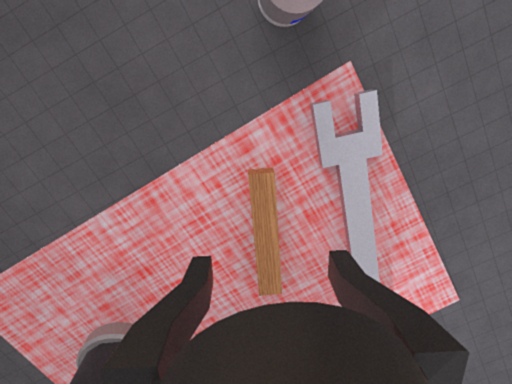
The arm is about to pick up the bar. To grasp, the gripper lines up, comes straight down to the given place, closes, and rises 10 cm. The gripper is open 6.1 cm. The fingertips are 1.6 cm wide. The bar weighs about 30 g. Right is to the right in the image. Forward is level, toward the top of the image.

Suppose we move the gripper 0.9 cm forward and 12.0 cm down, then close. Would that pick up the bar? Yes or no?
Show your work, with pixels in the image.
Open fingertips: (224, 181) and (295, 179)
Their height above the table: 2.3 cm
Way in: clear.
Between the pads: nothing. They close 0.6 cm short of it.
Answer: No
